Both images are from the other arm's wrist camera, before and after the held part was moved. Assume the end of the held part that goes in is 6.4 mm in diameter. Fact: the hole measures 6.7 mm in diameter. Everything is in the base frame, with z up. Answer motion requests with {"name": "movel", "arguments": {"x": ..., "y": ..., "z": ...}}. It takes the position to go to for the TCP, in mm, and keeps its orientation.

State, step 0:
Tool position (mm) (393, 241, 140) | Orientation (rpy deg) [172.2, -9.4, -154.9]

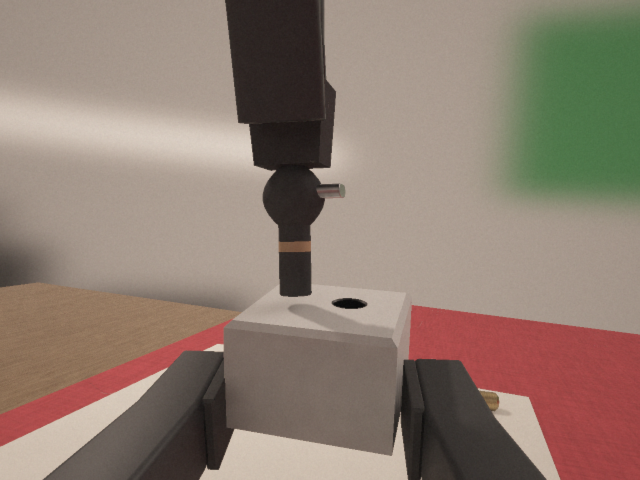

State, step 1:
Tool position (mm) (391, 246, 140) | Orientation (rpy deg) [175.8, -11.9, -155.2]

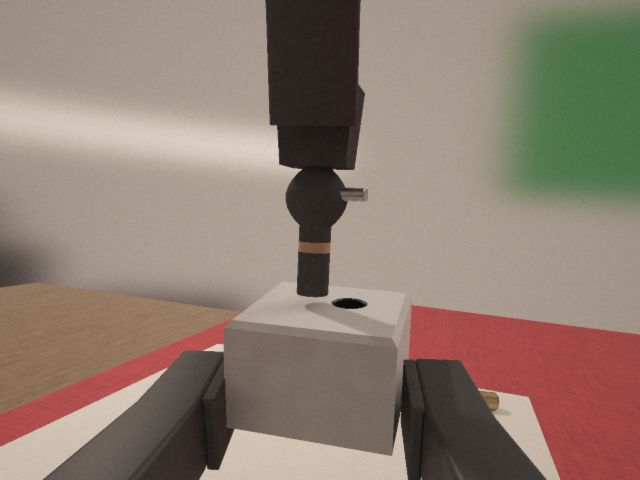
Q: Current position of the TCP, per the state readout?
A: (391, 246, 140)

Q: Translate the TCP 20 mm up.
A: {"name": "movel", "arguments": {"x": 391, "y": 246, "z": 160}}

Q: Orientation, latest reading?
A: [175.8, -11.9, -155.2]
